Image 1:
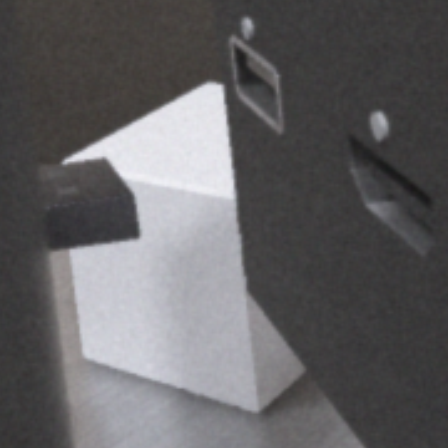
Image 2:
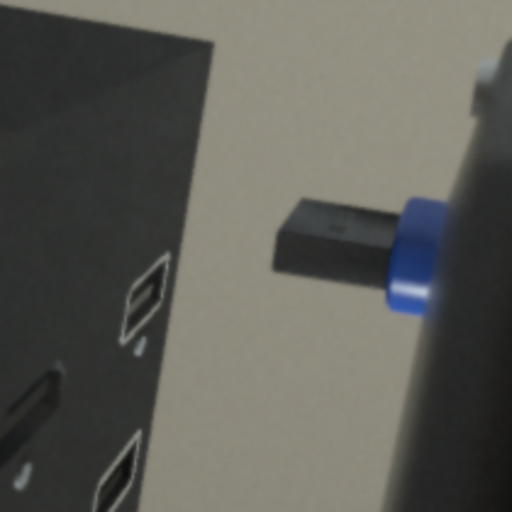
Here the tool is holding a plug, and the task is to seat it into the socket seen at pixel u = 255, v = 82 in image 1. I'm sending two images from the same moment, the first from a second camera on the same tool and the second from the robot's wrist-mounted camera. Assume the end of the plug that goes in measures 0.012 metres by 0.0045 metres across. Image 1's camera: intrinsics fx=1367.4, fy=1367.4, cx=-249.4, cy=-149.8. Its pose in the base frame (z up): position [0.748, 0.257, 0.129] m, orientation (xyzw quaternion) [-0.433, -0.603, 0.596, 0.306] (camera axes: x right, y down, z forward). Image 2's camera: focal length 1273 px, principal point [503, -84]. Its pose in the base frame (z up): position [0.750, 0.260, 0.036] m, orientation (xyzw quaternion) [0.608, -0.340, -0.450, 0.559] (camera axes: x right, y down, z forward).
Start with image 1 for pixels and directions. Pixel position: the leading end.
[123, 196]
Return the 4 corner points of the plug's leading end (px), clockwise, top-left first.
[106, 155], [135, 193], [142, 240], [113, 198]
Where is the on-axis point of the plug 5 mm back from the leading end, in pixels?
[72, 203]
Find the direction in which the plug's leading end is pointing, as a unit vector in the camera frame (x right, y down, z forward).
[0.99, -0.16, -0.05]
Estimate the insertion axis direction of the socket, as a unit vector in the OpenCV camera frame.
[0.99, -0.14, -0.05]
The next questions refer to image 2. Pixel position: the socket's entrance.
[146, 296]
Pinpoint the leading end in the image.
[286, 233]
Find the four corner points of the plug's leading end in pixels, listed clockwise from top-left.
[300, 196], [295, 235], [270, 272], [276, 230]
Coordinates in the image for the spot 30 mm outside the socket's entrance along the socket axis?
[421, 346]
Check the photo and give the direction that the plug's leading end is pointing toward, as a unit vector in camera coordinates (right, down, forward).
[-0.99, -0.15, 0.04]
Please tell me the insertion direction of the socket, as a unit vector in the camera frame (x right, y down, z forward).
[-0.99, -0.17, 0.03]
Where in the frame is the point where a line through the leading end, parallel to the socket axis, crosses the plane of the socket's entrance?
[159, 210]
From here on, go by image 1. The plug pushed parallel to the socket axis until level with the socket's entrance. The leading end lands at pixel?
[266, 177]
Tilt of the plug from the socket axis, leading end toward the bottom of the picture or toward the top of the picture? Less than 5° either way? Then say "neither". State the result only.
neither
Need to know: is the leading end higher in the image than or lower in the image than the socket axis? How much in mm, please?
lower, 9 mm
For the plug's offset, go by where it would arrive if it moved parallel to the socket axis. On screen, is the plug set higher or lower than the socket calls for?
lower
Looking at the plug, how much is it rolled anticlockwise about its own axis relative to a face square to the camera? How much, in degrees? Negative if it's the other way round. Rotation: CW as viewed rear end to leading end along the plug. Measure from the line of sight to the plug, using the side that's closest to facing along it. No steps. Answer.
-19.5
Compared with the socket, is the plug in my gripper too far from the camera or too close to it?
It's too far from the camera.
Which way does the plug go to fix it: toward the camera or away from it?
Toward the camera, 3 mm.
